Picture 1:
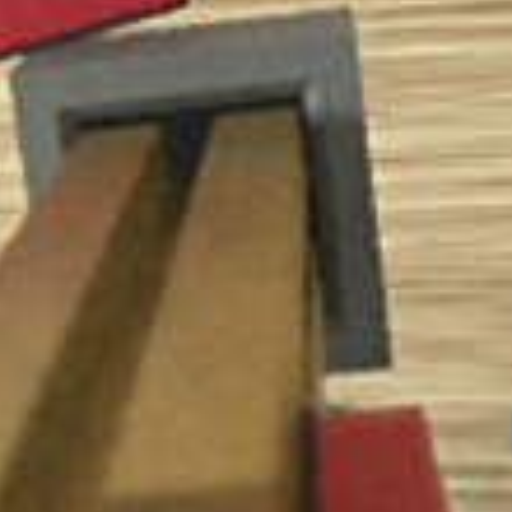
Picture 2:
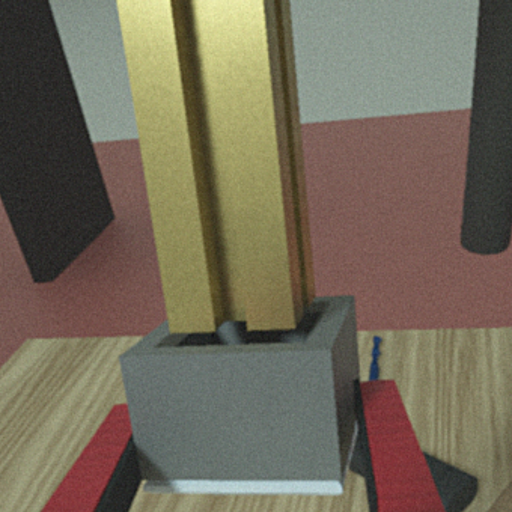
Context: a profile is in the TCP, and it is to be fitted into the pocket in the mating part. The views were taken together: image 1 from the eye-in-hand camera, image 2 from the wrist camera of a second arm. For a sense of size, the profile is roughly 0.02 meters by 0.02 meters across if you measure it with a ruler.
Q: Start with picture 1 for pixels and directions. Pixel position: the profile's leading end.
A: x=202, y=226
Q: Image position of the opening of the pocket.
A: x=203, y=222
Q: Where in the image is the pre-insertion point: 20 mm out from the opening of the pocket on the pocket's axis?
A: x=191, y=270
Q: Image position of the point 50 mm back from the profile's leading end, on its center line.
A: x=165, y=370
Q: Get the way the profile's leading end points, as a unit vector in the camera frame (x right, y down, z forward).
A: [0.03, -0.25, 0.97]
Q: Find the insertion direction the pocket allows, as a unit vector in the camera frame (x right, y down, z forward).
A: [0.03, -0.25, 0.97]
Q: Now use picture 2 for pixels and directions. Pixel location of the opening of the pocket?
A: x=248, y=322
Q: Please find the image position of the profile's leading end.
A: x=247, y=313
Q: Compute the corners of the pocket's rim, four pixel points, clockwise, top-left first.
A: x=165, y=344, x=207, y=308, x=321, y=303, x=300, y=339
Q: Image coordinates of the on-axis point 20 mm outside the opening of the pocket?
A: x=234, y=201
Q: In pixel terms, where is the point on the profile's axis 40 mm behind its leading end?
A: x=216, y=53
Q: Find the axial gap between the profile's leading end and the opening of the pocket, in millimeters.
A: 1.6 mm
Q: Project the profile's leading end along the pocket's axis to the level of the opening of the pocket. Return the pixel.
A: x=248, y=322
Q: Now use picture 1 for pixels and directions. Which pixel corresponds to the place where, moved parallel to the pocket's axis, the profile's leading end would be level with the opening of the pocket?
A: x=203, y=222
